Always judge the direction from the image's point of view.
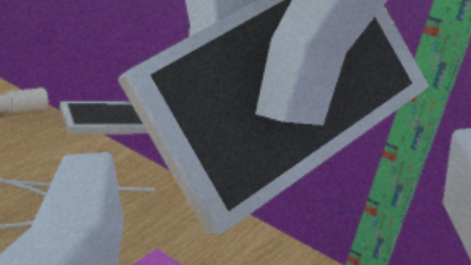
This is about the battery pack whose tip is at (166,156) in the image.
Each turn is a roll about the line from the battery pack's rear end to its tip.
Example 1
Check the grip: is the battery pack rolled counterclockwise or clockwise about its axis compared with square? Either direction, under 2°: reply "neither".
counterclockwise
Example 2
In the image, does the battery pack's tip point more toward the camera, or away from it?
toward
